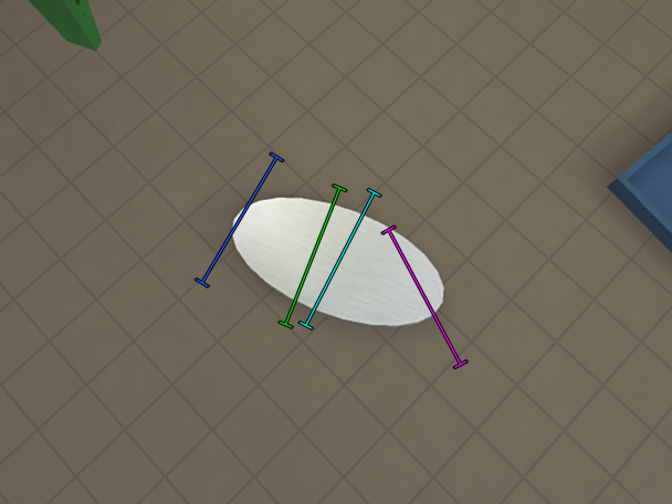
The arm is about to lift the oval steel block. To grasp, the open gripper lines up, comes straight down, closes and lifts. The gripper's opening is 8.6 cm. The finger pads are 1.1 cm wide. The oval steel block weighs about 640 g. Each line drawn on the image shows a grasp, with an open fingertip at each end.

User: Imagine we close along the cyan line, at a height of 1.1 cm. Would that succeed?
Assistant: Yes.
